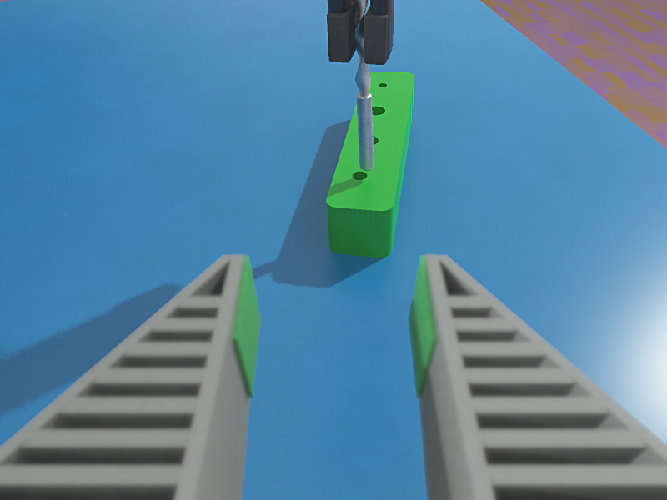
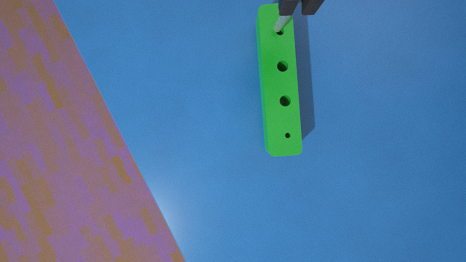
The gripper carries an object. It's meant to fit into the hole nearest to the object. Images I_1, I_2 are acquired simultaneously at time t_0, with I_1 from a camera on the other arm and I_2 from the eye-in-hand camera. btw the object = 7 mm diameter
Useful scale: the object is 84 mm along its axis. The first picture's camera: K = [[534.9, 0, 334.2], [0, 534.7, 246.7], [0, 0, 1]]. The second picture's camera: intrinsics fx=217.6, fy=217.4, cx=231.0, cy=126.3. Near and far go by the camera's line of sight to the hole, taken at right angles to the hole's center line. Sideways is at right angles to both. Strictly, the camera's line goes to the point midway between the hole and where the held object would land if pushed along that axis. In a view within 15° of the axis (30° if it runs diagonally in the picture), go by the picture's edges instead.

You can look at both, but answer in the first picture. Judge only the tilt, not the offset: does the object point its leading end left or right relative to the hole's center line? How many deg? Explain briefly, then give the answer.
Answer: Leading end at (366, 167)
50 mm back along its center line: (362, 67)
If it were straight, that would be at (366, 70)
The difference has a component of 3.6 px left
At about 2.31 px/mm, that's 3.6 / 2.31 = 1.6 mm
Its rear end leans asin(1.6 / 50) = 2° that way, so its leading end points right
So: 2 degrees right
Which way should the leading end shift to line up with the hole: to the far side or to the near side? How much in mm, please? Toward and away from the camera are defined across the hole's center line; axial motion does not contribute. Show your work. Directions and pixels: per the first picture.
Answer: The first picture: leading end at (366, 167), hole at (359, 175)
The second picture: leading end at (277, 28), hole at (280, 31)
Let g be the gap along the axis, d the offset away from the first picture's camera, and s the offset to the right in the first picture
s ≈ 3.6 mm
In the first picture it looks 3.7 mm out along the axis: 0.82 g + 0.57 d = 3.7
In the second picture it looks 1.1 mm out along the axis: 0.42 g - 0.72 d - 0.56 s = 1.1
Solving: g = 5.4 mm, d = -1.2 mm
So: 1.2 mm to the far side
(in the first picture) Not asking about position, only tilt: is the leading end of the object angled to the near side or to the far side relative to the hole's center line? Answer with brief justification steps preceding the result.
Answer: Leading end at (366, 167)
50 mm back along its center line: (362, 67)
If it were straight, that would be at (366, 70)
The difference has a component of 4.4 px to the far side
At about 1.0 px/mm, that's 4.4 / 1.0 = 4.4 mm
Its rear end leans asin(4.4 / 50) = 5° that way, so its leading end points to the near side
So: near side
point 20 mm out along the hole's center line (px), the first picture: (359, 141)
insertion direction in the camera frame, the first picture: [0.04, 0.74, 0.68]
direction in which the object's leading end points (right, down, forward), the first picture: [0.07, 0.79, 0.61]
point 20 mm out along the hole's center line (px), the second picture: (284, 21)
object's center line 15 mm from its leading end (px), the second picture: (281, 22)
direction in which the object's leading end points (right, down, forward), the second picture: [-0.02, -0.10, 0.99]
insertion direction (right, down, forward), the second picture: [0.03, -0.02, 1.00]
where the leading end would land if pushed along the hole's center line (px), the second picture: (276, 30)
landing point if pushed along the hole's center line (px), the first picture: (366, 176)
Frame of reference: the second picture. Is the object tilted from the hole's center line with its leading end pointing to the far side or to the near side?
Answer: far side
